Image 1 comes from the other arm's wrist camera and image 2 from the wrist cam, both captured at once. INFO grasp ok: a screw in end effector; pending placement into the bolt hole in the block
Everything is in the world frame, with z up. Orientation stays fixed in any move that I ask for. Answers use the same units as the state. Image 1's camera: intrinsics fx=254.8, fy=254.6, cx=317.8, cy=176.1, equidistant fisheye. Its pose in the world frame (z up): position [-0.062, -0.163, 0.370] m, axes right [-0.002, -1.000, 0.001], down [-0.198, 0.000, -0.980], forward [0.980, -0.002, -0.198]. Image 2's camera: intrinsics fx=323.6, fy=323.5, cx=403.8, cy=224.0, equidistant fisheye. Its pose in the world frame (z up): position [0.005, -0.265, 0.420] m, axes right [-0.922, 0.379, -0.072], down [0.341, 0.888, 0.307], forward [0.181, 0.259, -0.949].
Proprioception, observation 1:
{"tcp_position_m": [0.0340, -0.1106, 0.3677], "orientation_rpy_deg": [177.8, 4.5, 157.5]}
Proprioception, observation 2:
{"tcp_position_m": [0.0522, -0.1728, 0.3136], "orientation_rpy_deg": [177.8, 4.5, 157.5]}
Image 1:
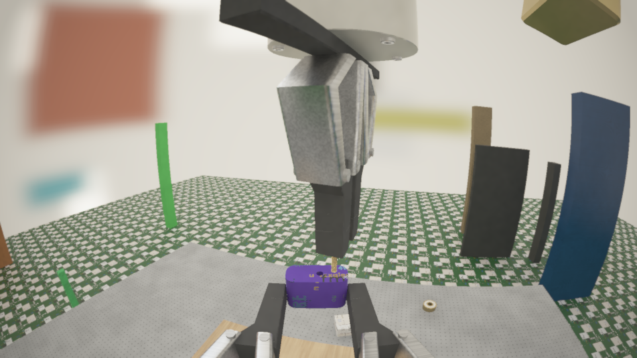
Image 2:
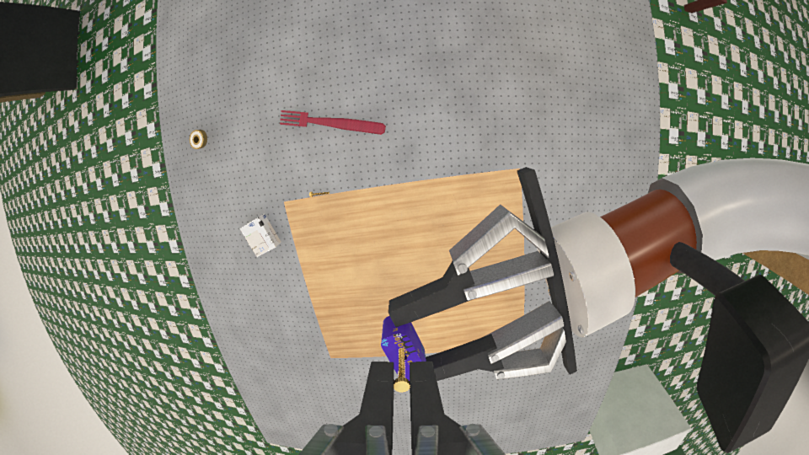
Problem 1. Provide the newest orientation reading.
[177.8, 4.5, 157.5]
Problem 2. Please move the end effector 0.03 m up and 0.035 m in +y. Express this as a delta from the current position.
[0.0000, 0.0350, 0.0300]
